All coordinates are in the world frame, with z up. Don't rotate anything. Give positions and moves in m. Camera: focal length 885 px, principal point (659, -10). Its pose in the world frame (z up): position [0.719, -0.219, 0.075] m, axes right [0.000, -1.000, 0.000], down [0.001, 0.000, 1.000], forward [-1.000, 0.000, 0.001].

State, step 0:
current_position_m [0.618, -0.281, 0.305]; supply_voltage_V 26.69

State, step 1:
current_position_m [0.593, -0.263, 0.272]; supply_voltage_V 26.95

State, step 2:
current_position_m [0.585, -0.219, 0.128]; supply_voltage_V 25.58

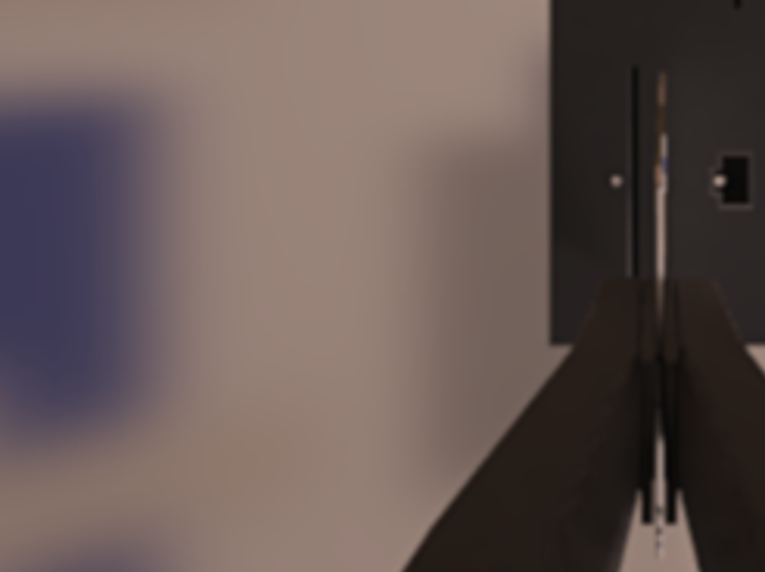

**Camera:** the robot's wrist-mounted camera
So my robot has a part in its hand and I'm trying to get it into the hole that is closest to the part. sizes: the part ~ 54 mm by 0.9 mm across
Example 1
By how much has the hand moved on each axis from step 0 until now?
[-0.033, 0.062, -0.177]
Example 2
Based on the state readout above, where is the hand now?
[0.585, -0.219, 0.128]
